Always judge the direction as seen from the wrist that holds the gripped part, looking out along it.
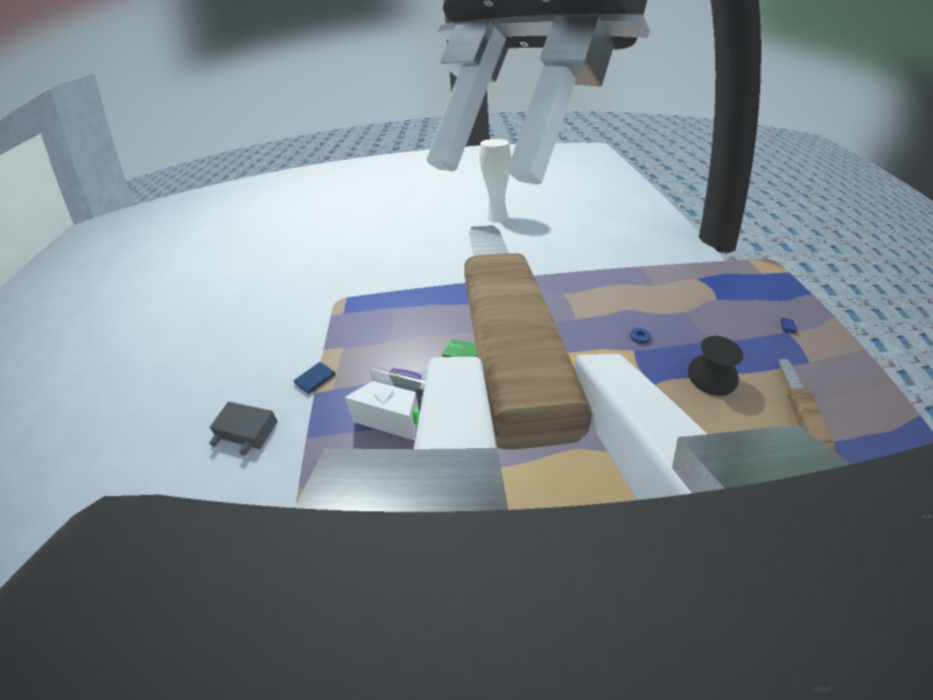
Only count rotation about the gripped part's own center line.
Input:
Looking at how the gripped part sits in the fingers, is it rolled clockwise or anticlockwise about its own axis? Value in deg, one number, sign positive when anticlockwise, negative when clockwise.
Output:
2
